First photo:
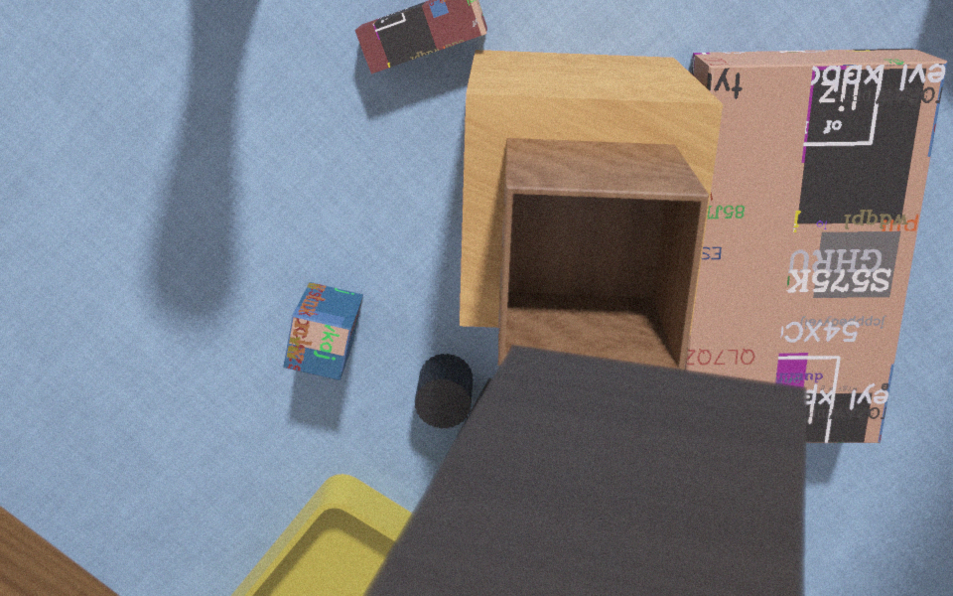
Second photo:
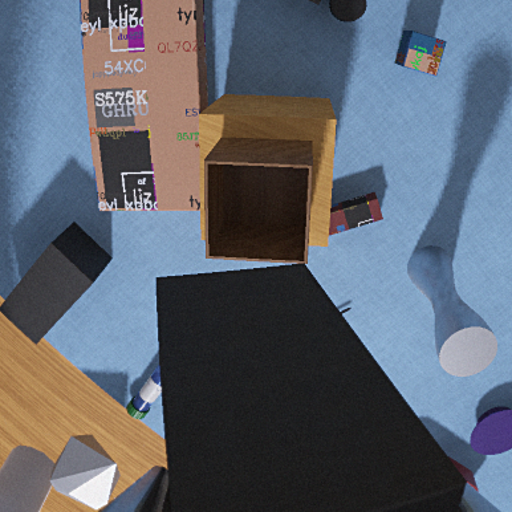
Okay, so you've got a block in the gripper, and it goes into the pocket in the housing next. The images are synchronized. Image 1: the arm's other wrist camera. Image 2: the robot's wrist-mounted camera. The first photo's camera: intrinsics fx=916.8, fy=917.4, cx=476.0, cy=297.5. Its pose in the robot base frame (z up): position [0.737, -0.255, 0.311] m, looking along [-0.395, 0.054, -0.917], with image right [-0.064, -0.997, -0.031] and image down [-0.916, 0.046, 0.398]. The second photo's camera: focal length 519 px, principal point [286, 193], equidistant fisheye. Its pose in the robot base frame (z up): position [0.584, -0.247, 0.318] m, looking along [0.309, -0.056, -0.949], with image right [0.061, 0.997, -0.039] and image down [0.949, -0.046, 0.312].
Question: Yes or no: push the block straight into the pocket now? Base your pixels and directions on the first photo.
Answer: No. Tilt the block's tail end 17° right, pivoting on its tip. Twist it 2° clockwise, as seen from its tail end. Move the block 4 mm farther from the camera. Then guide it straight in.
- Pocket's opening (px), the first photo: [599, 284]
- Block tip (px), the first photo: [643, 481]
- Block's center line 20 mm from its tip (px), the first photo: [618, 578]
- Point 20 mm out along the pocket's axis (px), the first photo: [607, 321]
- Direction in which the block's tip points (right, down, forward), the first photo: [0.31, -0.42, 0.85]
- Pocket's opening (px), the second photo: [256, 213]
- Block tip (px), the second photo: [234, 334]
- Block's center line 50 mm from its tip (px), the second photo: [277, 463]
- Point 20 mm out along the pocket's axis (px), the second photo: [251, 232]
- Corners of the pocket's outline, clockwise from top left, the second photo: [207, 163], [309, 168], [304, 261], [208, 256]
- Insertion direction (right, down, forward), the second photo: [0.04, -0.31, 0.95]
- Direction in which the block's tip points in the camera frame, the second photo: [-0.24, -0.26, 0.94]
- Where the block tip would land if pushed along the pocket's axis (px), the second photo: [260, 223]
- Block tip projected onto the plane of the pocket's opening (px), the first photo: [593, 267]
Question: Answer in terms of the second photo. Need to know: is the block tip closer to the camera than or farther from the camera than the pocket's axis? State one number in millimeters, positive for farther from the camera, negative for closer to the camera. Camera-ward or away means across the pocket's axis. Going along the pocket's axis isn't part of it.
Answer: 4
